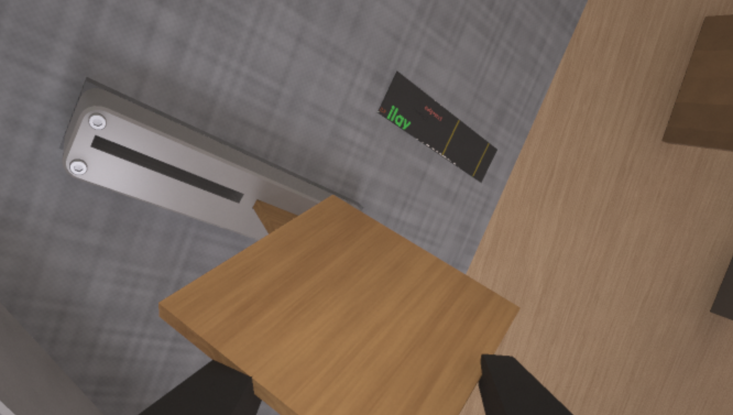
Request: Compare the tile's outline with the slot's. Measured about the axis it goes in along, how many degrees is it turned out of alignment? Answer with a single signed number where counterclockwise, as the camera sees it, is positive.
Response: +29 degrees
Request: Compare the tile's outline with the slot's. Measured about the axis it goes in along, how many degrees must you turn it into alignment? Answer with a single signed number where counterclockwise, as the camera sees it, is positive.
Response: -29 degrees
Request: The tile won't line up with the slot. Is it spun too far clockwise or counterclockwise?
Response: It's spun 29° too far counterclockwise.
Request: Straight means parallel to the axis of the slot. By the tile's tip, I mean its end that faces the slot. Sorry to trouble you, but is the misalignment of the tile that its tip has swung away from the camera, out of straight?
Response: No
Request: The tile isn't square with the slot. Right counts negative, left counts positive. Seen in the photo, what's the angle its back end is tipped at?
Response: -26°
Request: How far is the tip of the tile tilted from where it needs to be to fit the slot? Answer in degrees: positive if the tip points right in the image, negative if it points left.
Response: -26°
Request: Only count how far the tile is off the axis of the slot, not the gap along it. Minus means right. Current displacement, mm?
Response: -14.4 mm
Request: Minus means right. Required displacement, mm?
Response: 14.4 mm
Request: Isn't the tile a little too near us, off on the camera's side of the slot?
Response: Yes
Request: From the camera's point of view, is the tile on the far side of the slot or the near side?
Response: The near side
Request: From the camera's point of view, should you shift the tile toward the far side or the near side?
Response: The far side
